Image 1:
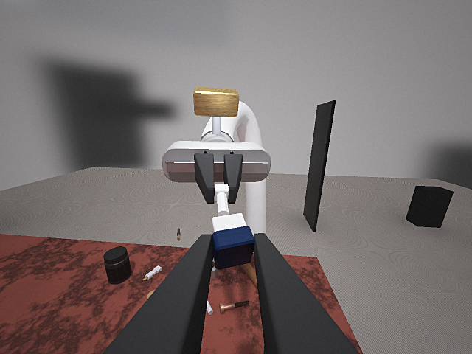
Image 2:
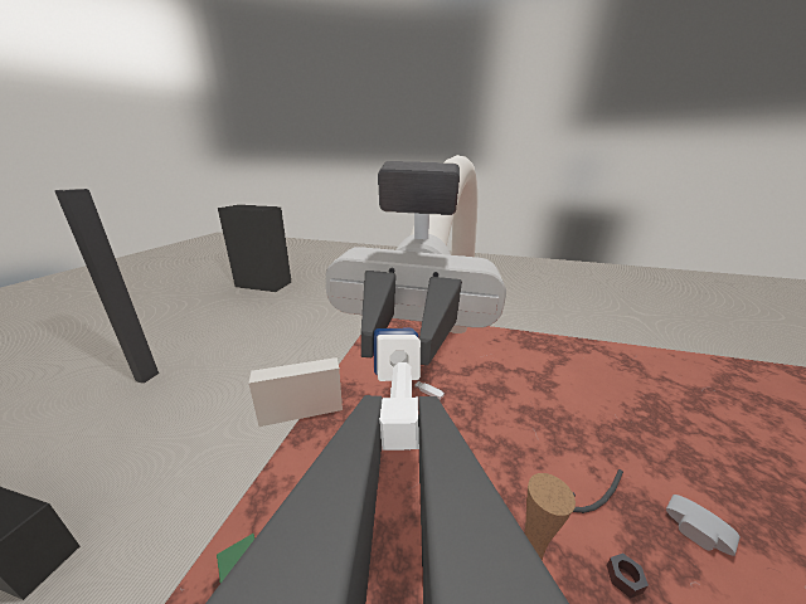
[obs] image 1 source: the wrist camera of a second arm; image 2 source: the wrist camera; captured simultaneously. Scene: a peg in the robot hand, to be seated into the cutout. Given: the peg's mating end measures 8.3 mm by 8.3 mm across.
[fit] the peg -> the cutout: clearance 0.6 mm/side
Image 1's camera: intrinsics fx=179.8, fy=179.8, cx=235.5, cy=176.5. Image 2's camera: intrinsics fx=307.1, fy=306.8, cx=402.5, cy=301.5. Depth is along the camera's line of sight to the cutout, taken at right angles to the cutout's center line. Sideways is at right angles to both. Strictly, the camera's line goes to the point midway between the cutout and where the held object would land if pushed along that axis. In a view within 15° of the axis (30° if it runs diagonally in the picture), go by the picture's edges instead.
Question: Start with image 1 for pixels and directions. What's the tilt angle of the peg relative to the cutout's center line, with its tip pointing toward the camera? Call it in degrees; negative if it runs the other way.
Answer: 14
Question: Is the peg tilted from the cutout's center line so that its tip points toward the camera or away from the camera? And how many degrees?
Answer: toward, 14°
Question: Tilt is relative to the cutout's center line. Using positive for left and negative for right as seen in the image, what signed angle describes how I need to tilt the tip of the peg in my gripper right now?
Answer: -6°
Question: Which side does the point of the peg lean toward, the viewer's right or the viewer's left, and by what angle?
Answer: The viewer's left, 6°
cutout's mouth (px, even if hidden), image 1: (226, 225)
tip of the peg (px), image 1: (223, 215)
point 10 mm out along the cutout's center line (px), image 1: (223, 215)
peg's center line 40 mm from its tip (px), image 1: (220, 191)
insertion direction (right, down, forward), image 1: [0.26, 0.57, -0.78]
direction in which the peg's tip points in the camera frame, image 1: [0.12, 0.39, -0.91]
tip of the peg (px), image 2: (402, 370)
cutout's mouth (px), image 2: (399, 359)
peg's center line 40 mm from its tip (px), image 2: (399, 431)
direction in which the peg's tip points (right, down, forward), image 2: [0.02, -0.31, 0.95]
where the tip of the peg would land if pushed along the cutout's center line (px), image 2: (399, 363)
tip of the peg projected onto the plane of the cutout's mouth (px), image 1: (226, 227)
